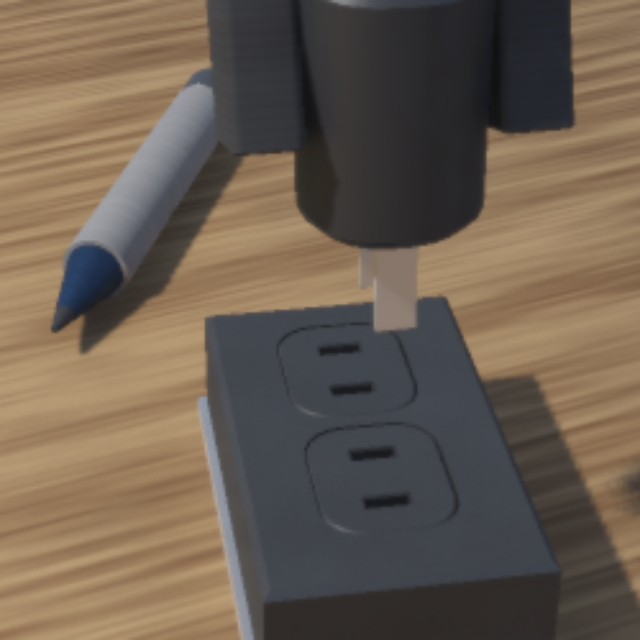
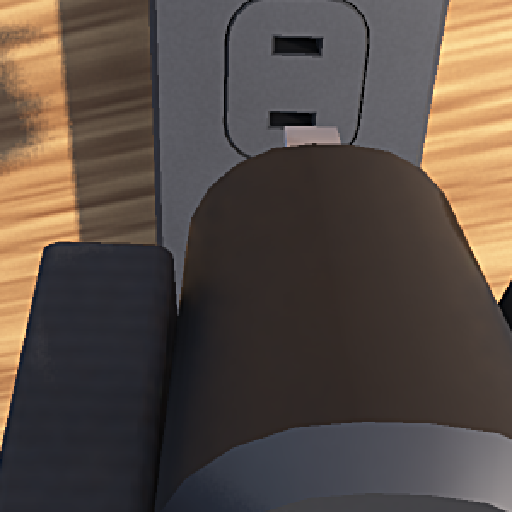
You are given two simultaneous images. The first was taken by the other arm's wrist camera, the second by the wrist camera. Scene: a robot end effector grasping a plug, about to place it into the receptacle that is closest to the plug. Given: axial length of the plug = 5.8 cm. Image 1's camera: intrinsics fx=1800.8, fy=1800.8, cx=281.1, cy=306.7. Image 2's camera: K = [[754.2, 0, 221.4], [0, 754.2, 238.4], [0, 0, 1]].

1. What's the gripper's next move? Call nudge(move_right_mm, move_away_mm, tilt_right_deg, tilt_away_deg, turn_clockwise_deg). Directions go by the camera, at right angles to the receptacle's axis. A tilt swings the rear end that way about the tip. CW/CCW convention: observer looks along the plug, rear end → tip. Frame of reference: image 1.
nudge(-0.1, -0.2, 0, 0, 0)
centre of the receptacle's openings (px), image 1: (380, 476)
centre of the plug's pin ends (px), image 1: (386, 306)
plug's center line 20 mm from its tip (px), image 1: (388, 194)
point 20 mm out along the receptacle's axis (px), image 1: (383, 377)
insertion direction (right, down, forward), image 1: [0.01, 0.84, 0.54]
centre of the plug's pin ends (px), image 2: (305, 177)
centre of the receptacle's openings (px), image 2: (294, 84)
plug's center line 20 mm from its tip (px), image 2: (319, 264)
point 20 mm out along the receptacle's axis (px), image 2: (301, 133)
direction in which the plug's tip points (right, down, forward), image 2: [0.02, -0.52, 0.85]
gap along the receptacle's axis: 33.3 mm
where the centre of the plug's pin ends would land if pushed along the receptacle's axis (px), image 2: (293, 85)
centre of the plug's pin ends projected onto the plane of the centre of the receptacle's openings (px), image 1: (381, 475)
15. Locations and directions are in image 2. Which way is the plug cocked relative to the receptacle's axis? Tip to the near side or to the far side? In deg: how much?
0.1° to the near side
